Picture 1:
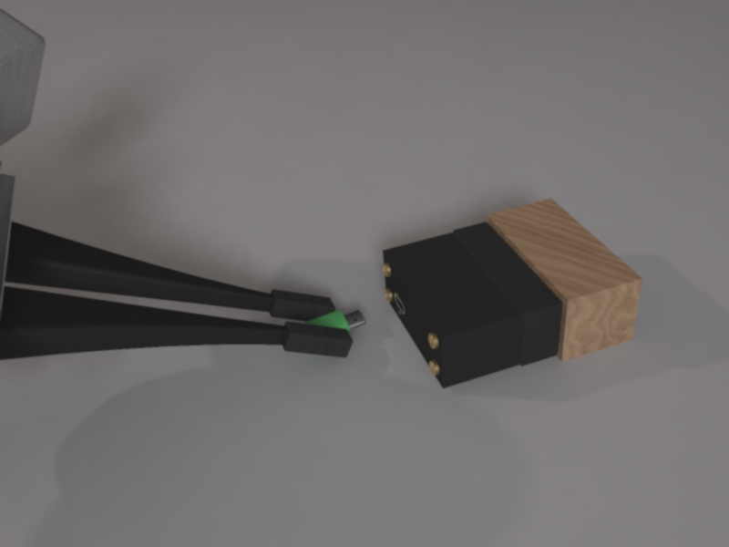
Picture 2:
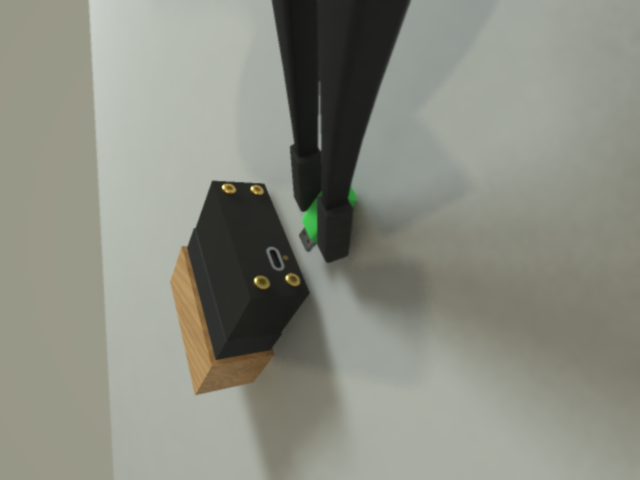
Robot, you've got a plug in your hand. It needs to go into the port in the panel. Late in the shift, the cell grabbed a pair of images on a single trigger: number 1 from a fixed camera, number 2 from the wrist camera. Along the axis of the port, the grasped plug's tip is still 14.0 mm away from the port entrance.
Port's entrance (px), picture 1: (399, 303)
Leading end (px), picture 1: (362, 316)
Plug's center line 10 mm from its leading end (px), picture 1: (338, 325)
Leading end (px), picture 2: (304, 243)
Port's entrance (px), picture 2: (275, 258)
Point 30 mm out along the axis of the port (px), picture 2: (307, 203)
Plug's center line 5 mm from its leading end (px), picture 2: (311, 234)
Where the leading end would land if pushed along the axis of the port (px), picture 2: (289, 266)
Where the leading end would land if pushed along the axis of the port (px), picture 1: (396, 307)
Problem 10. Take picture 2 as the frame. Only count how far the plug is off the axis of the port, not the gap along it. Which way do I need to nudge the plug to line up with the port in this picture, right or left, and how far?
Left, 6.2 mm
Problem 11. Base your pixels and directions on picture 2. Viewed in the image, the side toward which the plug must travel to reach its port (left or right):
Left
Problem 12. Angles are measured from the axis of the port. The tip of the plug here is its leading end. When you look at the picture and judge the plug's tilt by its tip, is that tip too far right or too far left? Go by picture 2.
The tip is too far left.
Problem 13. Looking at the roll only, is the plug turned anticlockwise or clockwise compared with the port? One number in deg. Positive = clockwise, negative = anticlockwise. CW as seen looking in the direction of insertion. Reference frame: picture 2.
-2
